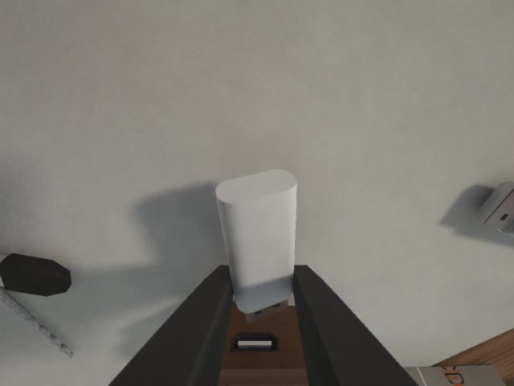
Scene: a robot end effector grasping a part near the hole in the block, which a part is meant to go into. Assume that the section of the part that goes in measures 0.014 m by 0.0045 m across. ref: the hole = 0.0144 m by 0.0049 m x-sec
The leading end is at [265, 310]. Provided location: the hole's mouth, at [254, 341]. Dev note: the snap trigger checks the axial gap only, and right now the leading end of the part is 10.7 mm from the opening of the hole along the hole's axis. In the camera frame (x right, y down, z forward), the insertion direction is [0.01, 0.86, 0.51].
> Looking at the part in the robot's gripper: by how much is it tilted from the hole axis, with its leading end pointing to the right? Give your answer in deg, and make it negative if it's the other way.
2
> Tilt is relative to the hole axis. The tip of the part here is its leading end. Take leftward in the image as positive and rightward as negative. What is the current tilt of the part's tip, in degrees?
-2°
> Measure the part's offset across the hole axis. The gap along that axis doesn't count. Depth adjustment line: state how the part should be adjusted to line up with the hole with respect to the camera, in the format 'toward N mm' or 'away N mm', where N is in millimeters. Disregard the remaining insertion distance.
toward 4.0 mm
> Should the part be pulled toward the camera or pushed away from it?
pulled
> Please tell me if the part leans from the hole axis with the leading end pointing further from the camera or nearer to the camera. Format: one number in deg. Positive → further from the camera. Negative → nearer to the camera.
5
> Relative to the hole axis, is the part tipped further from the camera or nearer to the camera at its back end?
Nearer
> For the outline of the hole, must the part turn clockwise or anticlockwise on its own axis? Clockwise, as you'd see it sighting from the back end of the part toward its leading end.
Clockwise
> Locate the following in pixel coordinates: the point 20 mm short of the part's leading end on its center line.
[262, 271]
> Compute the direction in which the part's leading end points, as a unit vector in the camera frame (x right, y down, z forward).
[0.04, 0.81, 0.58]
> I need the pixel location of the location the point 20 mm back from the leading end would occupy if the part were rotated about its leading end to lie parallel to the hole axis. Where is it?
[264, 266]
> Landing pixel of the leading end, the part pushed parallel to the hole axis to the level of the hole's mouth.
[265, 329]
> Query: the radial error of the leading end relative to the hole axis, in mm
5.6
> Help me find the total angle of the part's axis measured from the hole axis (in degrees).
5
